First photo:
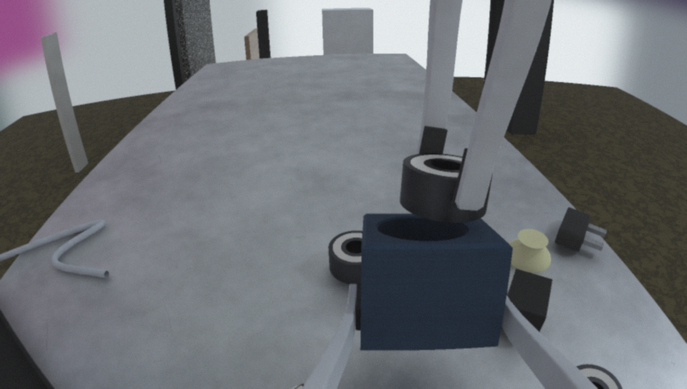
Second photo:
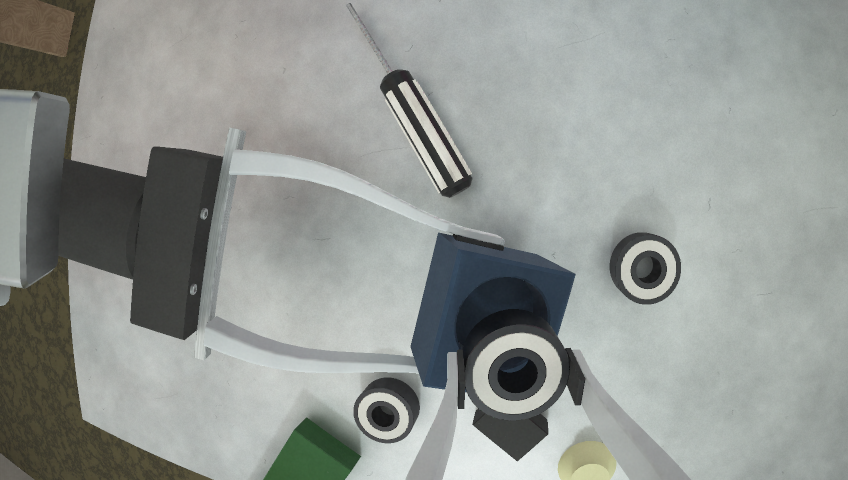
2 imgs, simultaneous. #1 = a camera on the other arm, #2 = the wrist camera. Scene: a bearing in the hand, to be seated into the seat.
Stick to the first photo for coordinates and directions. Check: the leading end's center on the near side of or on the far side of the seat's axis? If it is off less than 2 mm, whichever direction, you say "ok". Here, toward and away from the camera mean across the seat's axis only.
far side

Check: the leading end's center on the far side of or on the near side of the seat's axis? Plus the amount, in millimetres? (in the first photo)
4.2 mm to the far side

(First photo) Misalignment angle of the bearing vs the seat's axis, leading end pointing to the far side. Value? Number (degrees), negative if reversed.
10

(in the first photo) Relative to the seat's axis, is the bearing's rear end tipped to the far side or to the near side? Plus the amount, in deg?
10° to the near side

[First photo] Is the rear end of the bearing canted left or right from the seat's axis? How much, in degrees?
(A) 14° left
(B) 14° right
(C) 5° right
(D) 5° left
C

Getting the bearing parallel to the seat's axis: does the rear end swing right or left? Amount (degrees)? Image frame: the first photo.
5° left
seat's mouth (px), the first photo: (422, 226)
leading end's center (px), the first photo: (443, 204)
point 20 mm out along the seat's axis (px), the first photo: (423, 180)
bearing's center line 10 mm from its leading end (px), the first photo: (446, 182)
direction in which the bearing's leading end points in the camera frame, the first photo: [-0.03, 0.93, 0.36]
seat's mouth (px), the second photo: (503, 324)
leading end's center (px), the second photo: (511, 355)
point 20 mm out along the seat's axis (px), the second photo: (520, 342)
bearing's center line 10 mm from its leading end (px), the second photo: (514, 366)
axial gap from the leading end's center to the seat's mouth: 9.4 mm
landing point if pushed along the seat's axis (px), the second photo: (503, 346)
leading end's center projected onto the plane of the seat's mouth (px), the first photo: (442, 225)
